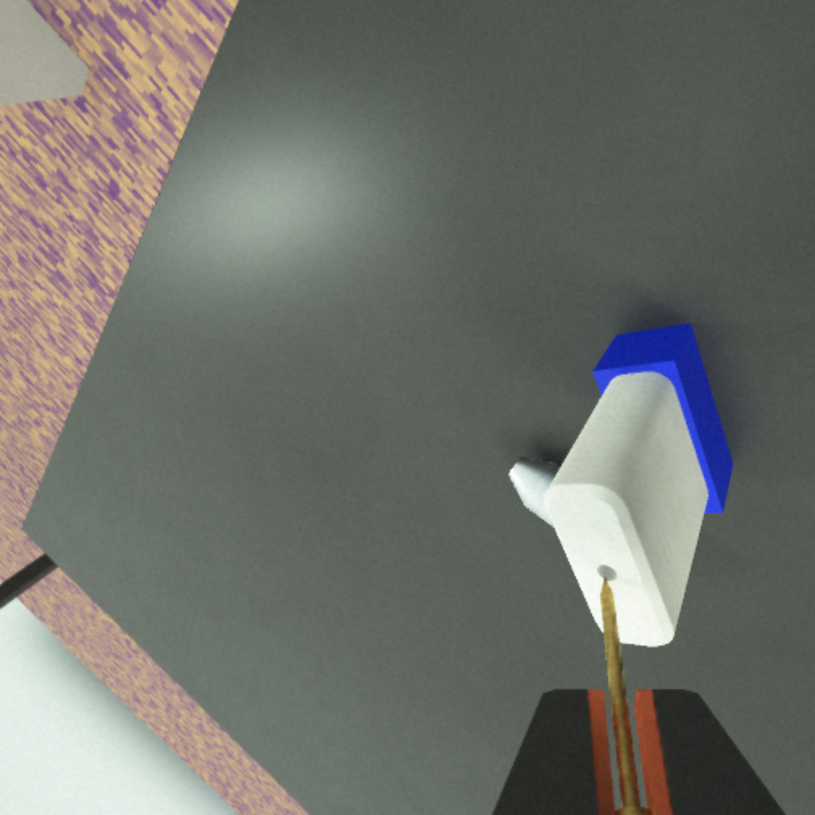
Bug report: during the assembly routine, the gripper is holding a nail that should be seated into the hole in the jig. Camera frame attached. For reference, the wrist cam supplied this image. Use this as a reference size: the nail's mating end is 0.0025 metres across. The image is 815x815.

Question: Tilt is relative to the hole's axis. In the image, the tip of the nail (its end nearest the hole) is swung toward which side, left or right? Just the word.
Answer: left

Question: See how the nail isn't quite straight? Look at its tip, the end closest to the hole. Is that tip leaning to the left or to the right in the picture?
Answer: Left

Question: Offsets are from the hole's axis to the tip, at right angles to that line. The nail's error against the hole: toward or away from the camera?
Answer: Away

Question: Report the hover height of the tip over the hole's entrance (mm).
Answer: 0 mm

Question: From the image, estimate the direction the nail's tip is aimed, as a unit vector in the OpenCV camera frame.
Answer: [0.00, -0.48, 0.88]

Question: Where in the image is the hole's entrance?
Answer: (607, 573)

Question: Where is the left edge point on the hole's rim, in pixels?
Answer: (597, 568)

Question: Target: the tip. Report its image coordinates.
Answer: (604, 577)

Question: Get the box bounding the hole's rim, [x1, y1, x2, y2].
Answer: [597, 564, 617, 581]

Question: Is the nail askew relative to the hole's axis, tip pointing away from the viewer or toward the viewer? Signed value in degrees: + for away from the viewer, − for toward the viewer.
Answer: 5

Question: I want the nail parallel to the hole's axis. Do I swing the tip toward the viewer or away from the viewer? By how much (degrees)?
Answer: toward, 5 degrees

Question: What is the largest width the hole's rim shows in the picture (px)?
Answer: 22 px

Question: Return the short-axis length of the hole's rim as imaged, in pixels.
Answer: 14 px

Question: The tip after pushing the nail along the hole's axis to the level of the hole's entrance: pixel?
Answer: (605, 576)

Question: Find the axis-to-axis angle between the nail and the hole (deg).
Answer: 24 degrees
